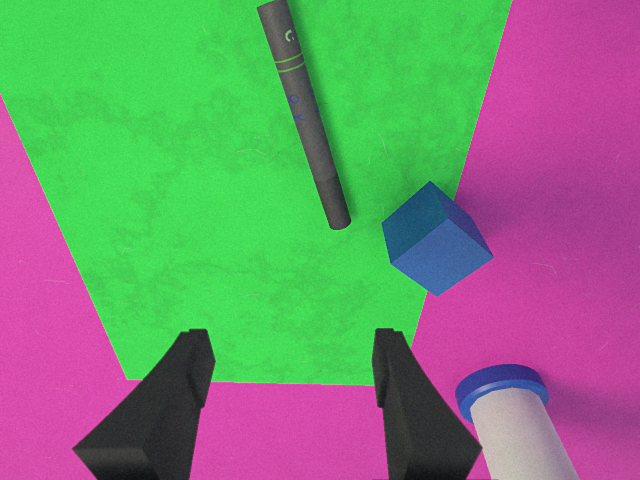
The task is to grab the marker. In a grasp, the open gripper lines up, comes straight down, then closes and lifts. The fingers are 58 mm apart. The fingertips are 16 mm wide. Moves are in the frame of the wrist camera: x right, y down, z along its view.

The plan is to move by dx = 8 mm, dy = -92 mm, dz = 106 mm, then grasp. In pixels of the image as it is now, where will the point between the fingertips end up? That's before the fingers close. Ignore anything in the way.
(317, 154)

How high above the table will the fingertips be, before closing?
7 mm

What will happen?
It's held firmly, and lifts cleanly.

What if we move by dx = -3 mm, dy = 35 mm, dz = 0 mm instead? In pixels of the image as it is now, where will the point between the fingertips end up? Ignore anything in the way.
(283, 442)

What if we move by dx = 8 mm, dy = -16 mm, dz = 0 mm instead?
(314, 299)
